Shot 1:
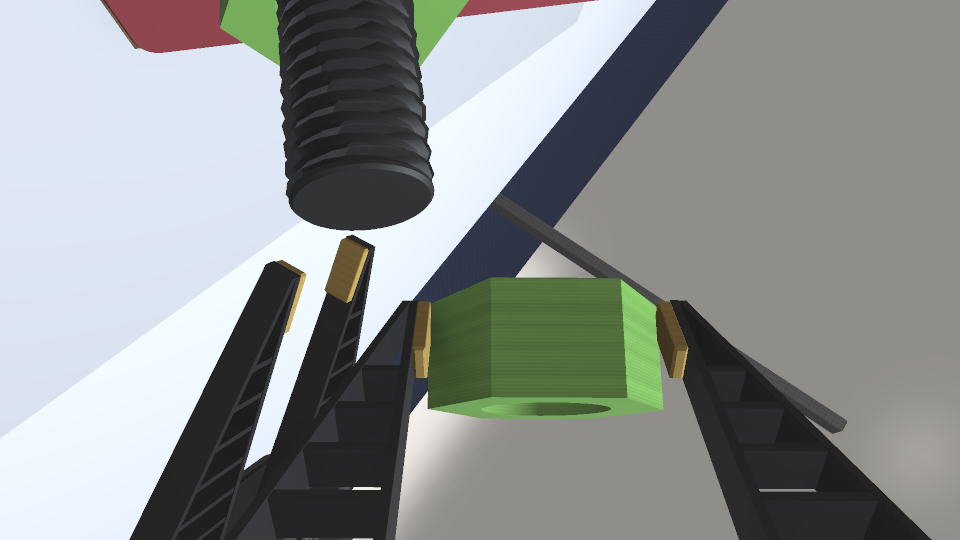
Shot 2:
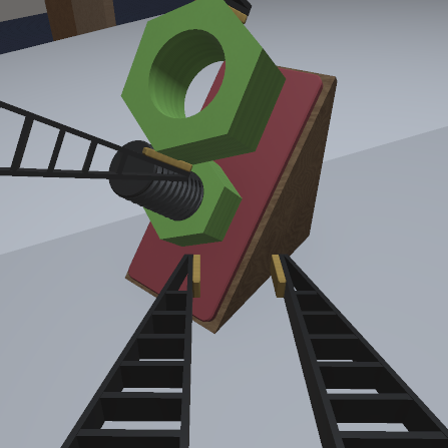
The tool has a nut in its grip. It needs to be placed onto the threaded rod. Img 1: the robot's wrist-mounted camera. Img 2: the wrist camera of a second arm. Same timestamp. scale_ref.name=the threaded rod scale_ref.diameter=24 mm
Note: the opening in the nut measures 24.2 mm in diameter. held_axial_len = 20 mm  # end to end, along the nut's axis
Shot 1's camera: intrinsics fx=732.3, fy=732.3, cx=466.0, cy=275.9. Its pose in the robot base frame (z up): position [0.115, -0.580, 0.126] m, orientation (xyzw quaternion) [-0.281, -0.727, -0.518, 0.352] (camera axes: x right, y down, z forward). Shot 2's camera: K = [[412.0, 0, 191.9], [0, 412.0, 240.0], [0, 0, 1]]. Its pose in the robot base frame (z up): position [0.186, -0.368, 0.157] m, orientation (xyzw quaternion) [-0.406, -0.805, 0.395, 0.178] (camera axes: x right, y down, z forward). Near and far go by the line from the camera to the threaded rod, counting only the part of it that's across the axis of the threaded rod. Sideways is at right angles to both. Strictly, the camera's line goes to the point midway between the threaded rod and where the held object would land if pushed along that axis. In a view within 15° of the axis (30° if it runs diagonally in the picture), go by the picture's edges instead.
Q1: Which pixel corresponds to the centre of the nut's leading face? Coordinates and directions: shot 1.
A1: (542, 304)
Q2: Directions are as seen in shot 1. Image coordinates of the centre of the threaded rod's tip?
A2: (362, 202)
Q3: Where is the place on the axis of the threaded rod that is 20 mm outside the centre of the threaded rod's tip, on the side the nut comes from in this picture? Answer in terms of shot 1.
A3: (373, 322)
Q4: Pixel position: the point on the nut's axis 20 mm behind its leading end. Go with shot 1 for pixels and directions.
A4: (545, 407)
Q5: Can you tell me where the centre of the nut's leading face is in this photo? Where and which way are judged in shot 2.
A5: (217, 99)
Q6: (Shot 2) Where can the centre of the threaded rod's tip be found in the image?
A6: (130, 168)
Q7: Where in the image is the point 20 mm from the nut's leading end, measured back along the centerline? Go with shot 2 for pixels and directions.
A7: (185, 74)
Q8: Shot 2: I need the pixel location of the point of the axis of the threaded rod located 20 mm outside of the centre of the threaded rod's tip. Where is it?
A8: (95, 148)
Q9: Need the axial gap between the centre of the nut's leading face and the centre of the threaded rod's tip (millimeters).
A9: 11.1 mm
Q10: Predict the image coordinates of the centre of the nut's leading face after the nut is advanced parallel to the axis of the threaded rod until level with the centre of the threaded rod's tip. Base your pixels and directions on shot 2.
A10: (231, 115)
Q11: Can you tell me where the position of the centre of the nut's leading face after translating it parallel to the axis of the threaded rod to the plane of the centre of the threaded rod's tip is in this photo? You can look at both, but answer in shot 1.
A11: (533, 251)
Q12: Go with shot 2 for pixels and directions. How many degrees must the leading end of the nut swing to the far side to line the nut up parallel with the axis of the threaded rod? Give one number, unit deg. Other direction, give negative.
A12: -5.3
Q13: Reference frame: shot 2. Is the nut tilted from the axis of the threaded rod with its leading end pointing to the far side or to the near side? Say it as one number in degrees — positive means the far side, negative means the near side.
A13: 5.3
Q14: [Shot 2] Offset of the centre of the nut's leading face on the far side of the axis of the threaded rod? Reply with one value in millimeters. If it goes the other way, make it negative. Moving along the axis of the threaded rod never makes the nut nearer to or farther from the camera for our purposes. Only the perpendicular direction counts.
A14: -23.4
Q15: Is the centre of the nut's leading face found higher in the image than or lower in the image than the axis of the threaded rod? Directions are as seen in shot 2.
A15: Higher
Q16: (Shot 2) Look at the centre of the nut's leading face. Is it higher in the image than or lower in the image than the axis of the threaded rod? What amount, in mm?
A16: Higher, 36.4 mm
